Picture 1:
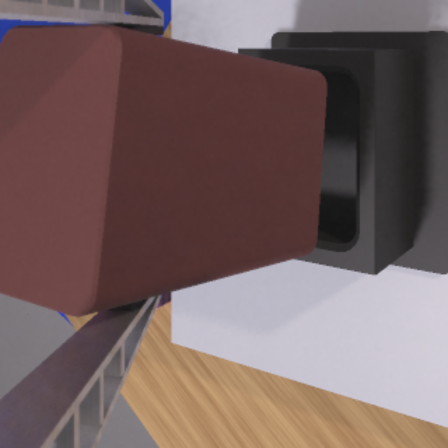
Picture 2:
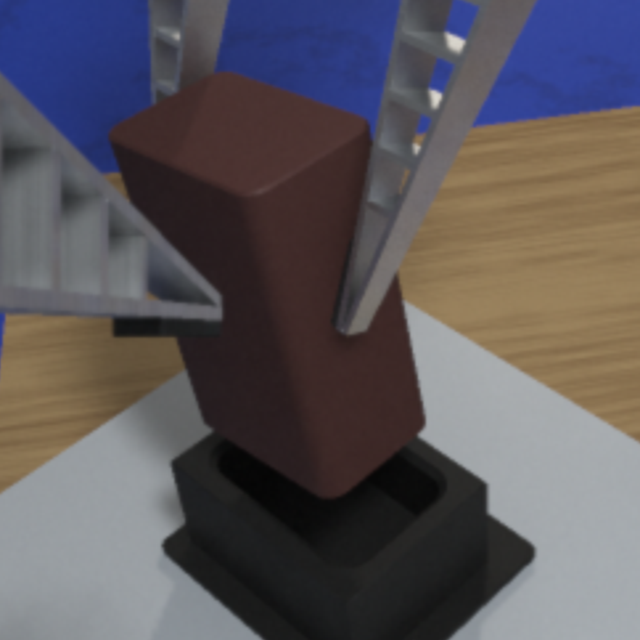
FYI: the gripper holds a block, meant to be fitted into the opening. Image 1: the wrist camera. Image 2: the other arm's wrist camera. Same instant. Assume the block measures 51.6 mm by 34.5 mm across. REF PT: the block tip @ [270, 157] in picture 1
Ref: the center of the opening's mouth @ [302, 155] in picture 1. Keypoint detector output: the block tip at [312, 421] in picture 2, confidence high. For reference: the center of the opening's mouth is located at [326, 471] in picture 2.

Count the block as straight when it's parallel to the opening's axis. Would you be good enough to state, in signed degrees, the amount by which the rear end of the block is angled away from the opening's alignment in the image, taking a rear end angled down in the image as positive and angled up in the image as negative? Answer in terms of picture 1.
-8°

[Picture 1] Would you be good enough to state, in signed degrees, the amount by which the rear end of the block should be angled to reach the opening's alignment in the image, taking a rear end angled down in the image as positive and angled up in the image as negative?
+8°

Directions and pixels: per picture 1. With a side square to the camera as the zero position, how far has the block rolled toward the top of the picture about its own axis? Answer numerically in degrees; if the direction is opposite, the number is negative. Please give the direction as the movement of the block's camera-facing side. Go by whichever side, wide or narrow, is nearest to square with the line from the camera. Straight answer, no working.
-6

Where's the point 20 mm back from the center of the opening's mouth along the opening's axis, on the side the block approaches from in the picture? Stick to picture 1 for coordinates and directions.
[268, 165]

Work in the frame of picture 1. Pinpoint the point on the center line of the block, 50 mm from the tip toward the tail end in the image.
[155, 158]

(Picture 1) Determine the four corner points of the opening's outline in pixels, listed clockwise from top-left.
[254, 70], [353, 72], [353, 248], [254, 230]

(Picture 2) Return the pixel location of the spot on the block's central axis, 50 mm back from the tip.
[268, 253]

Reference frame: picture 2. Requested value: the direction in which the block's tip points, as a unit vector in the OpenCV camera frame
[0.14, 0.78, 0.60]

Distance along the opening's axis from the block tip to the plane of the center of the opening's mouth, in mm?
17.7 mm

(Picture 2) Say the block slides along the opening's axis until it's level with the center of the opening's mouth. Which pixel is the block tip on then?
[319, 469]

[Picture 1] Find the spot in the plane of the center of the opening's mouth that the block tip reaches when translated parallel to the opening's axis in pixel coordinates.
[300, 148]
